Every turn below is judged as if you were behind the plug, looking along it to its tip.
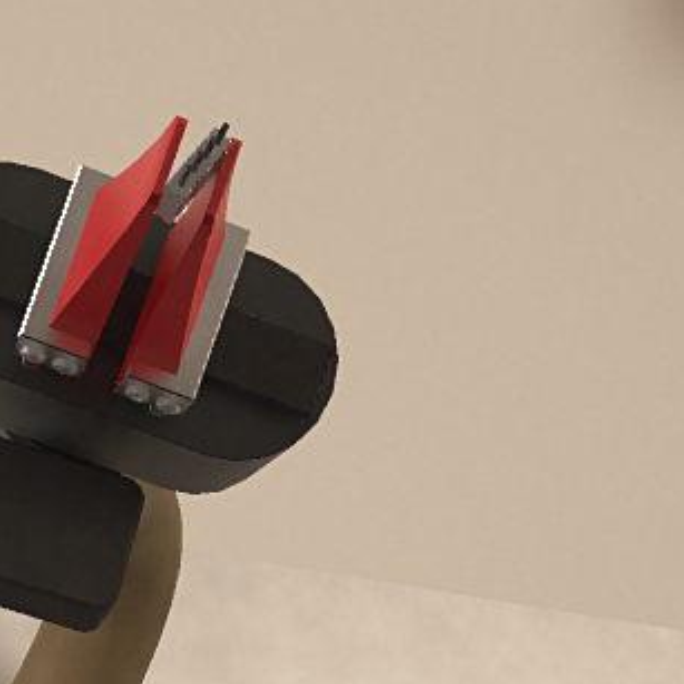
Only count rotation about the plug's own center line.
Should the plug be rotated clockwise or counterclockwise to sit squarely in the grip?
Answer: Clockwise
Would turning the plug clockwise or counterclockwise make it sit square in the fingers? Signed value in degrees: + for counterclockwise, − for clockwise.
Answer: -21
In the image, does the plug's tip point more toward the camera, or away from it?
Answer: Toward
